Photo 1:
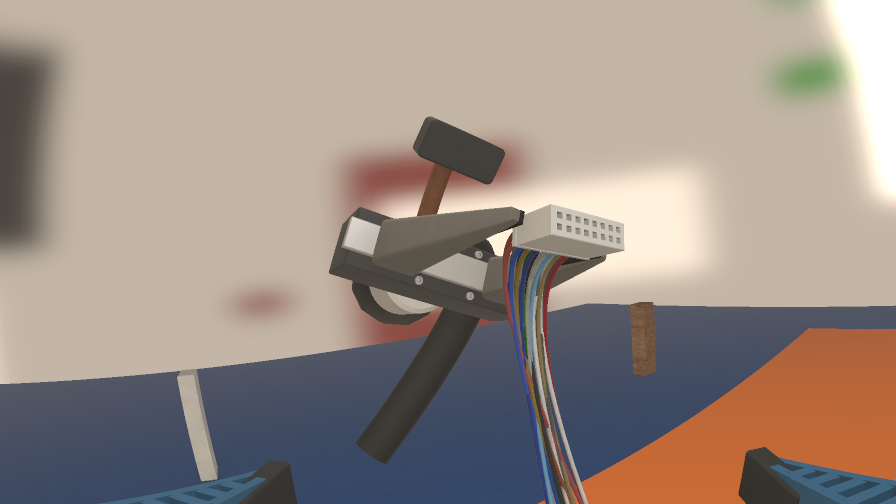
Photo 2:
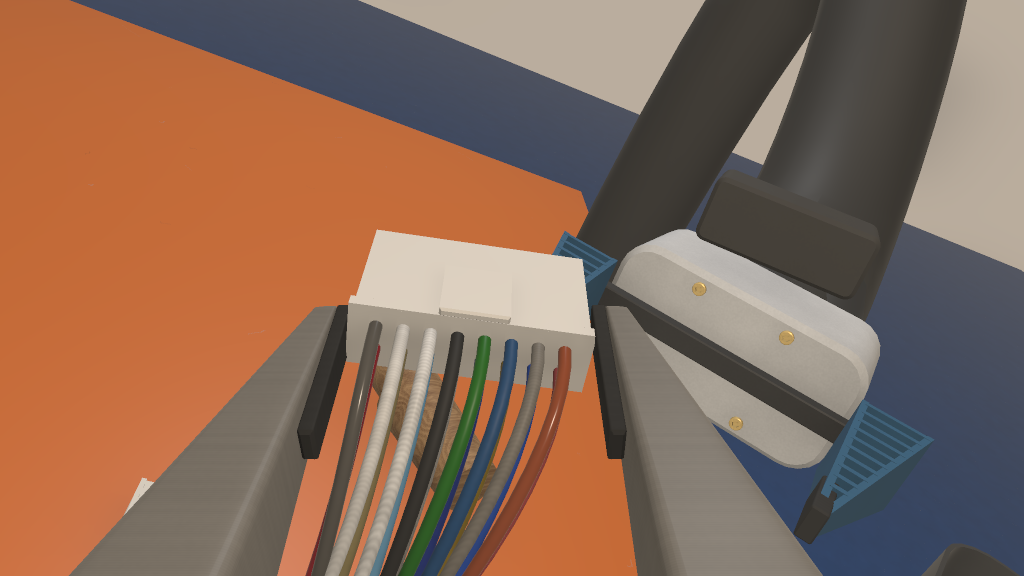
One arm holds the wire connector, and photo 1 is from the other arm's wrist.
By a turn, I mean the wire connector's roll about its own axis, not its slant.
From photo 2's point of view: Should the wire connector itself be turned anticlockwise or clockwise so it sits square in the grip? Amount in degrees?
anticlockwise, 9°

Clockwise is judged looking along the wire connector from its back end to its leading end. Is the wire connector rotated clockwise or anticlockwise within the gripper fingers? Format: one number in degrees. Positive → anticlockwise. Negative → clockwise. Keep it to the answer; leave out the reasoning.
-9

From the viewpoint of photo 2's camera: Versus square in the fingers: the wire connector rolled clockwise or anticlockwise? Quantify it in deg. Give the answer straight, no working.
clockwise, 9°
